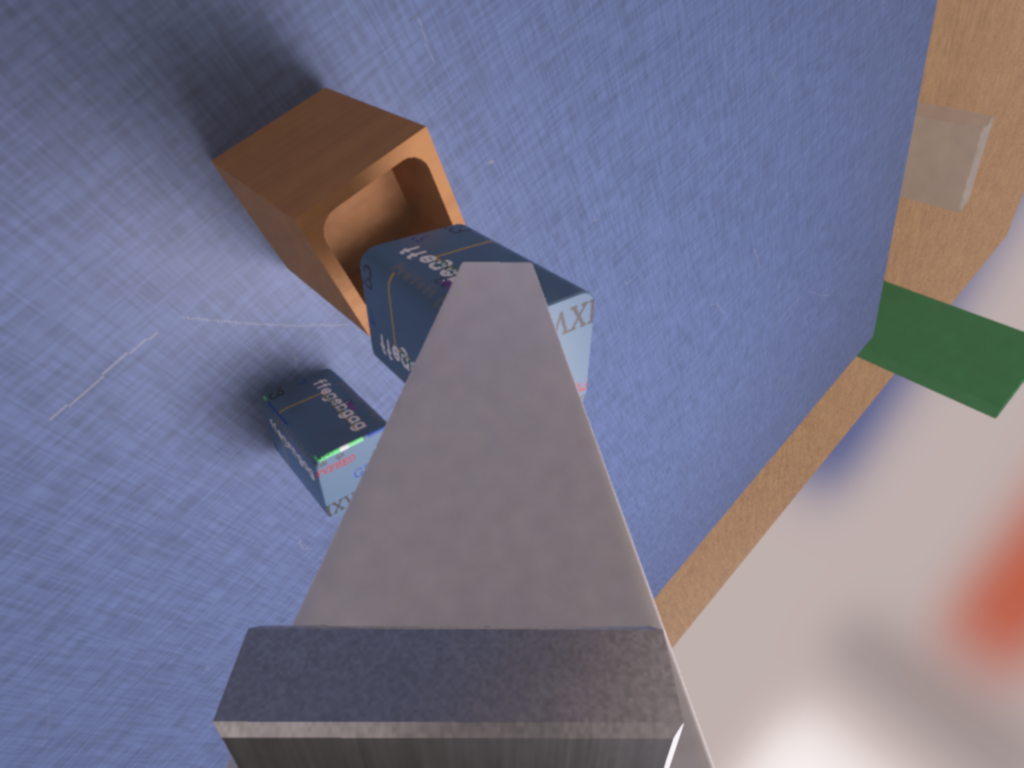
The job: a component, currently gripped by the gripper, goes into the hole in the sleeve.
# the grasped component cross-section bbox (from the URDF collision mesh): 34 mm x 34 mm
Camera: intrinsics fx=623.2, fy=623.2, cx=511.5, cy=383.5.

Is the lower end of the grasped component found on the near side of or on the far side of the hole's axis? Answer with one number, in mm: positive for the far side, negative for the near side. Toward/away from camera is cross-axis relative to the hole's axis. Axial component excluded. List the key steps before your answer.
Leading end at [421, 292], hole at [396, 237]
Gap along the axis ≈ 26.7 mm
Pushed straight in, it lands at [372, 259]
Its miss has a component of 9.3 px to the near side
Scale that way ≈ 2.74 px/mm
Offset = 9.3 / 2.74 = 3.4 mm
=> -3.4

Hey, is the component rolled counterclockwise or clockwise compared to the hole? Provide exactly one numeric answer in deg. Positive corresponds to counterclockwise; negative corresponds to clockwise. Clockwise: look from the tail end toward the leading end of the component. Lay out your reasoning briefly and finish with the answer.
Across its leading end, its midline runs from [367, 309] to [471, 276]
Matched to the hole, that would run from [374, 328] to [467, 258]
So it's rolled about 22° clockwise
=> -22

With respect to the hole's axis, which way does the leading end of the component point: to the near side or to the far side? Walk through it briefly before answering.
If it were straight, the component would be seen about 41° from end-on
It's seen about 38° from end-on
Its tail end leans 41 - 38 = 3° to the near side, so its leading end points to the far side
=> far side
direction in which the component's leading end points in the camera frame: [-0.61, -0.47, 0.64]
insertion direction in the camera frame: [-0.65, -0.47, 0.60]
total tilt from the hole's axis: 3°
